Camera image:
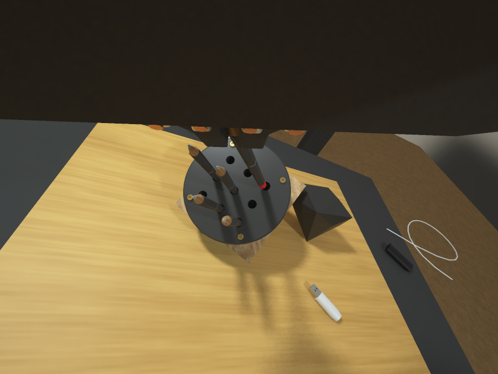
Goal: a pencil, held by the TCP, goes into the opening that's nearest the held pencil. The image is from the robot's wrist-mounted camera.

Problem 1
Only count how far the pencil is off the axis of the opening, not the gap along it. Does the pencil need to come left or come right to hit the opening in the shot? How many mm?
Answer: Right, 3 mm
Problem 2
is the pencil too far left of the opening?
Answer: yes
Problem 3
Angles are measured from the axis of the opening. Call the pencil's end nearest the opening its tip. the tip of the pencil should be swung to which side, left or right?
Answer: left
